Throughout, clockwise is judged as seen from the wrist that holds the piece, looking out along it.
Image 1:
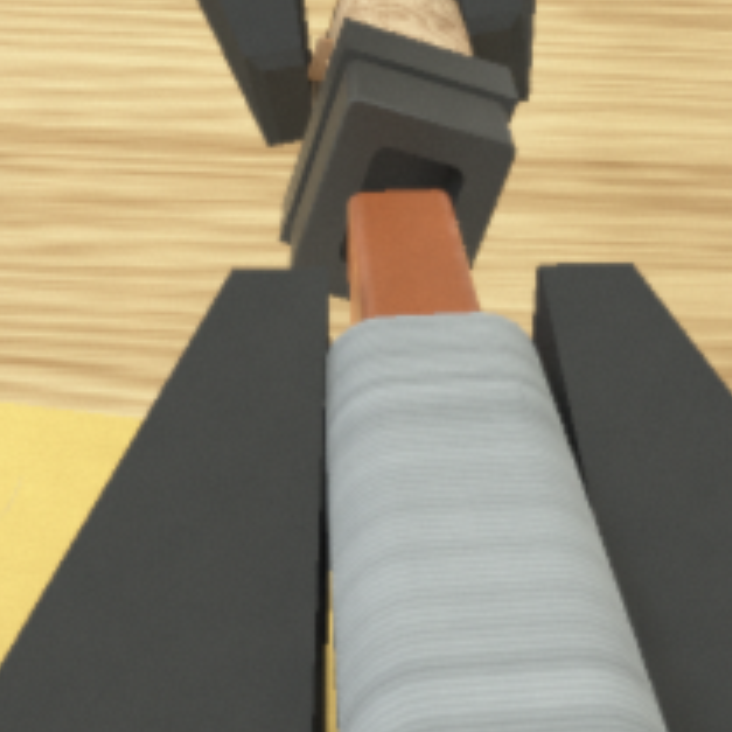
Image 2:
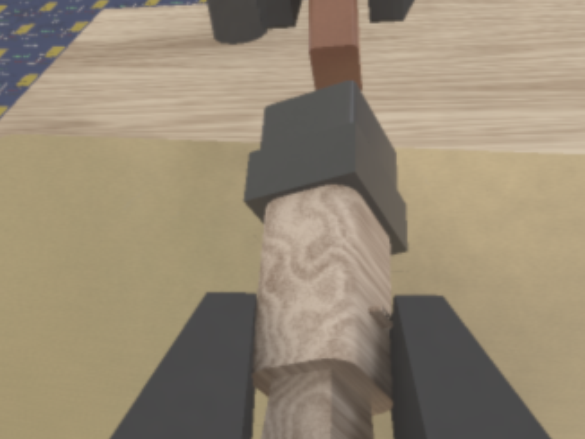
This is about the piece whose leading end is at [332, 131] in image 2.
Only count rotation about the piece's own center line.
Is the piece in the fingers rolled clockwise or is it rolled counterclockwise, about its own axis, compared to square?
Counterclockwise
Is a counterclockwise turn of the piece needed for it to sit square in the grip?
No
